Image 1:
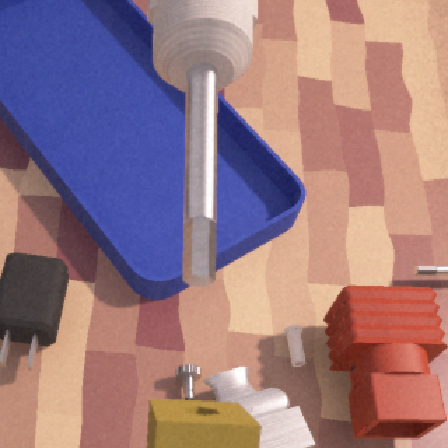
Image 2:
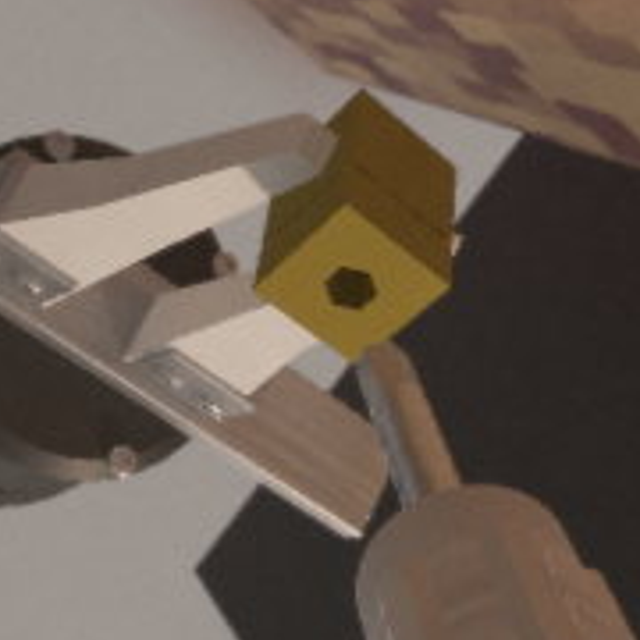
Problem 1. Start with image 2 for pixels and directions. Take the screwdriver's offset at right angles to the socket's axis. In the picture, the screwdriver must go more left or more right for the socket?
More left

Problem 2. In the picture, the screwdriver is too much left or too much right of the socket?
Too much right

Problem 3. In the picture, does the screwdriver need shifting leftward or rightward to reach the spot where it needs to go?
It needs shifting leftward.

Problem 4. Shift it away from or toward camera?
Away

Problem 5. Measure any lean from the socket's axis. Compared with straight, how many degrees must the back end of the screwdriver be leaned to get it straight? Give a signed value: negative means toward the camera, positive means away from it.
+17°

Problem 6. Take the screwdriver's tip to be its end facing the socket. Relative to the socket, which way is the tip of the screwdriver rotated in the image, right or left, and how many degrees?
Left, 11 degrees

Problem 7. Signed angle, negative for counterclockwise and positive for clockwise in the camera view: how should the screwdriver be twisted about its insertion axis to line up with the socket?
24°

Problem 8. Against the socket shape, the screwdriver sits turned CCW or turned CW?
CCW

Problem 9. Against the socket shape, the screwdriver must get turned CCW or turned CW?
CW
